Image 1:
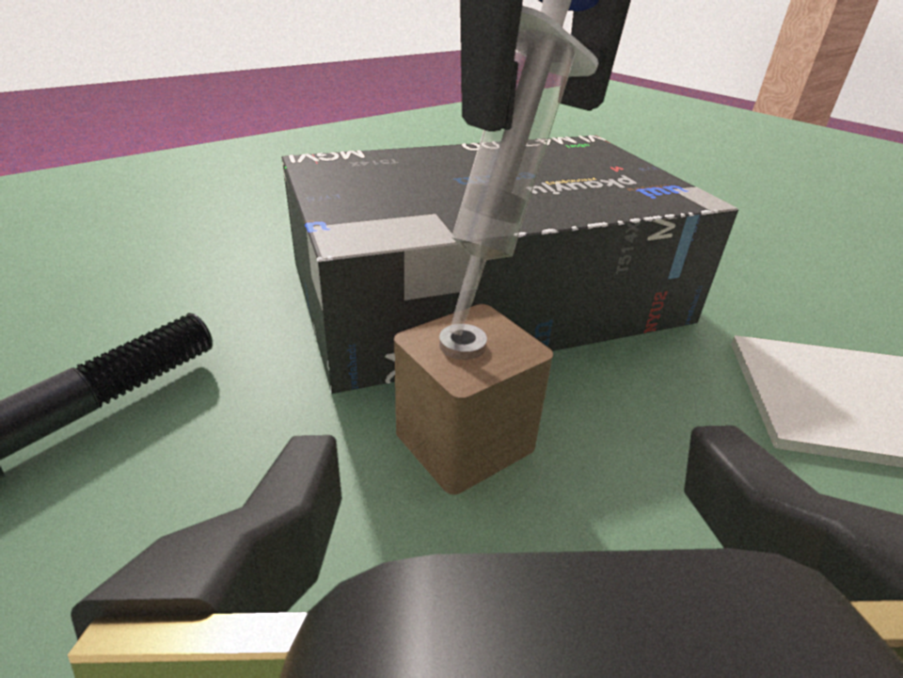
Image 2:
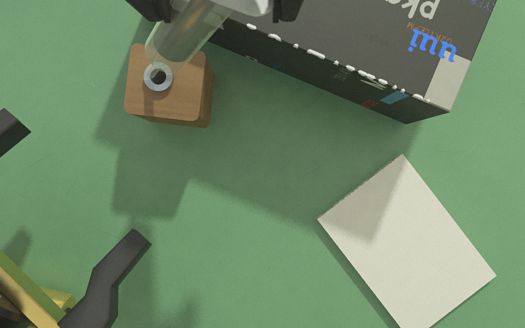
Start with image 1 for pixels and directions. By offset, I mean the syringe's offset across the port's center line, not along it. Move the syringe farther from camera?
Yes

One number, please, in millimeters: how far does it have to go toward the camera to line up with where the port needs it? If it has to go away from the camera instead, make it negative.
-1.7 mm

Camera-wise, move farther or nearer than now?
Farther

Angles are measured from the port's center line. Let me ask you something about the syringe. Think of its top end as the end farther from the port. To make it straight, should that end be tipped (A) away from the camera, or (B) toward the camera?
B

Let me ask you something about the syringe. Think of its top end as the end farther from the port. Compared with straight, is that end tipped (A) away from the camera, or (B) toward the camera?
A

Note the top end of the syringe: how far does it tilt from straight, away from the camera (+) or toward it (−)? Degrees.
28.9°

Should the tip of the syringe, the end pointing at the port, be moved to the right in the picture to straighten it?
Yes

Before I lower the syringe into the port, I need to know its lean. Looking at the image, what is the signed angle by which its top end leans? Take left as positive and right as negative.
-13.2°

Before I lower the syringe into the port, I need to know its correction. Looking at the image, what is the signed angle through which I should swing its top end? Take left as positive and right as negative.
13.2°

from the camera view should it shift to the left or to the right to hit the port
to the right
